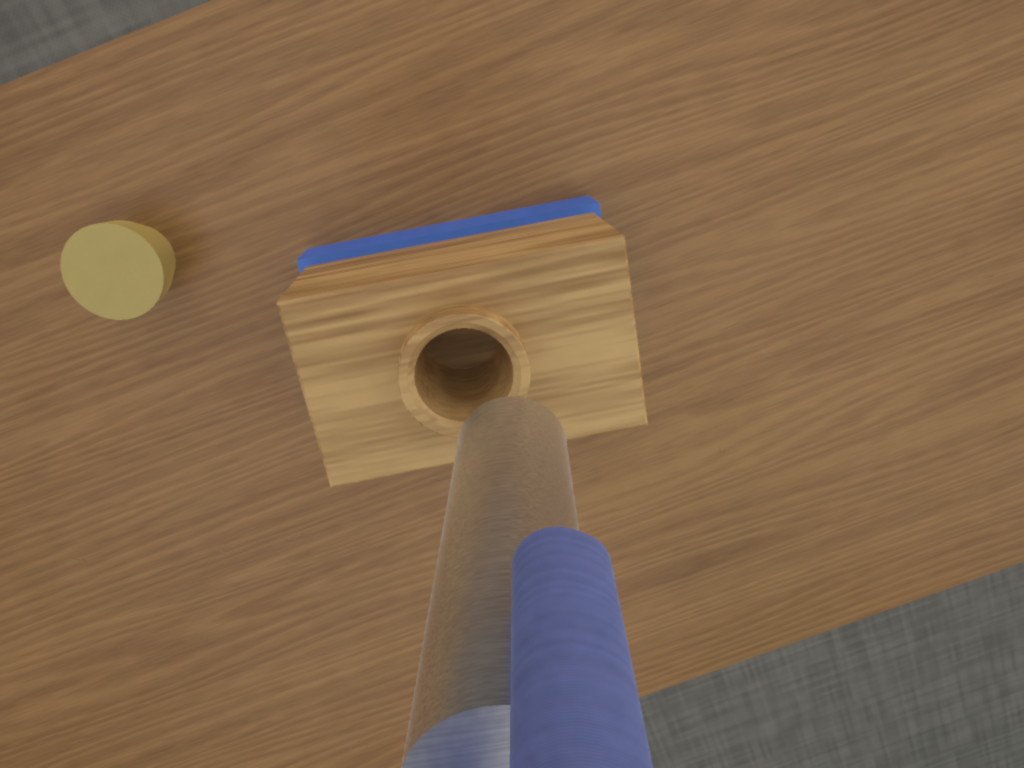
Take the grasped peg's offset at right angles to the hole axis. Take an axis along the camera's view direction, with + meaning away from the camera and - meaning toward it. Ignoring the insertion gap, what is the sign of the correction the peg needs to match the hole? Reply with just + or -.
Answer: -
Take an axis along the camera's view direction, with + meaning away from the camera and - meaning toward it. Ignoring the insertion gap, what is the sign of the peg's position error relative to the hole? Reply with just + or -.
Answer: +
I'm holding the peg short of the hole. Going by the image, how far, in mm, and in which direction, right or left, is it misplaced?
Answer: 10 mm, right
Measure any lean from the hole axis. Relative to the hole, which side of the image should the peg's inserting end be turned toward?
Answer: Left
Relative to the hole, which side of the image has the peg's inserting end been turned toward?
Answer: Right
